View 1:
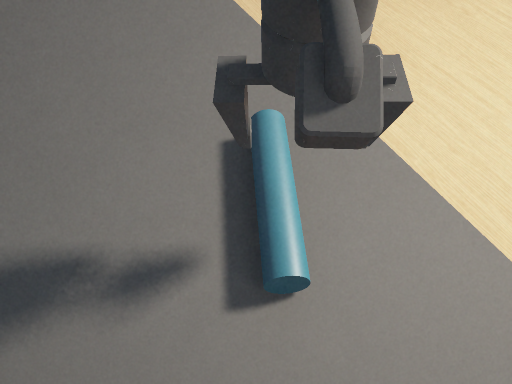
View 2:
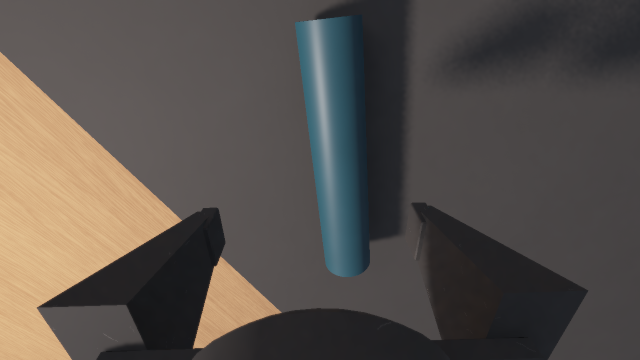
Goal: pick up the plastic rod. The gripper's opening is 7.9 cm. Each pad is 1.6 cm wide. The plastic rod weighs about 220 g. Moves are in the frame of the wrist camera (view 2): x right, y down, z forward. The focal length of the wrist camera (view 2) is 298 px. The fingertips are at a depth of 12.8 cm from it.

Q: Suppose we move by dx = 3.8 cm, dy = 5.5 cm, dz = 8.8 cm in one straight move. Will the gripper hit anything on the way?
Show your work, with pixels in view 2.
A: Path of the gripper's tip: (315, 223) to (369, 281)
Height above the table: 11.9 cm to 6.9 cm
Nothing is in the way.
Answer: No.

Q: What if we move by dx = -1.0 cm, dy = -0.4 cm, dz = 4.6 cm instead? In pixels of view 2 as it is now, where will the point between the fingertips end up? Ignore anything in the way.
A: (298, 205)

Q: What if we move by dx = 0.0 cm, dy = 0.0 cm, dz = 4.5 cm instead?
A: (316, 212)

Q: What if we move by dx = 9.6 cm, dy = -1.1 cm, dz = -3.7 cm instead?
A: (631, 204)

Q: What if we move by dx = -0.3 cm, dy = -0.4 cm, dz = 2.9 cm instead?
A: (309, 206)
